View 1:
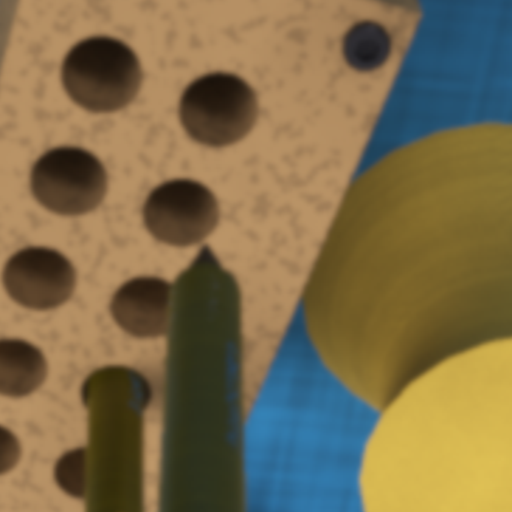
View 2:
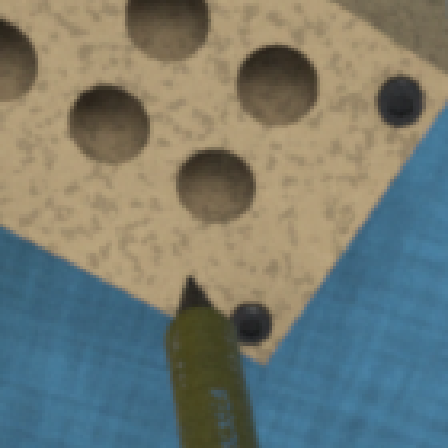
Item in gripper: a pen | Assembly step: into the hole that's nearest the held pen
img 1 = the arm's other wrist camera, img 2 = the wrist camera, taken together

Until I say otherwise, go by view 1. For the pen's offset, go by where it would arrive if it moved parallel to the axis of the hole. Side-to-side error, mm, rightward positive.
-2.6 mm

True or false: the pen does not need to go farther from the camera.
True

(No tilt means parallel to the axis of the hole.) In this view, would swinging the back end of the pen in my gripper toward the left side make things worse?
Yes

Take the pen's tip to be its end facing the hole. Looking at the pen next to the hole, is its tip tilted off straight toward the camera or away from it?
Its tip is tilted off away from the camera.

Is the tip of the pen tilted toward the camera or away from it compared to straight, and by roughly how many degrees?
Away from the camera, 8°
